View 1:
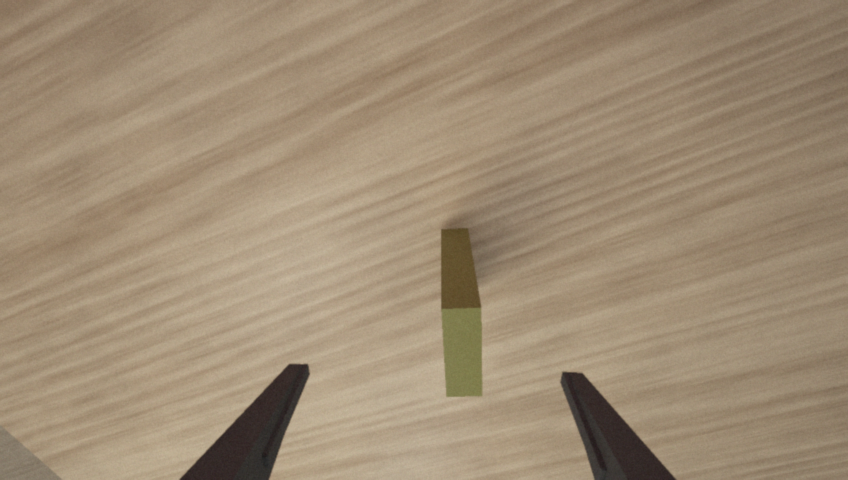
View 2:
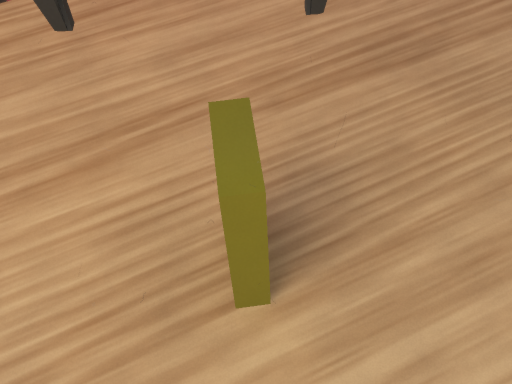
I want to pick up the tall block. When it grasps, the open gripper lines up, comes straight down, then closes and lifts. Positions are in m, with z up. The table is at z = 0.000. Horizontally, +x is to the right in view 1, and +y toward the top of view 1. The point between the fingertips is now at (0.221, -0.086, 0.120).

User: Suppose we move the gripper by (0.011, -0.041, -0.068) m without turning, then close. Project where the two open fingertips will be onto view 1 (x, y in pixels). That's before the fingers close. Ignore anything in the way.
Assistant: (380, 338) and (533, 342)

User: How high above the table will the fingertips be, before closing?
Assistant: 0.052 m

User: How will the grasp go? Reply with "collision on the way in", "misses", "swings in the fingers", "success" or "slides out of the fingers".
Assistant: success

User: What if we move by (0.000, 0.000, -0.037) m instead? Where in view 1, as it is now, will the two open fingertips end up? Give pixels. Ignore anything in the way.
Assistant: (337, 303) and (534, 308)

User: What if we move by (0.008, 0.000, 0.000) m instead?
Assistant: (333, 369) and (586, 377)

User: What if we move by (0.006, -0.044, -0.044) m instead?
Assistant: (362, 376) and (533, 382)

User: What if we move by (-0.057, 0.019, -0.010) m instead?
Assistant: (136, 297) and (378, 304)
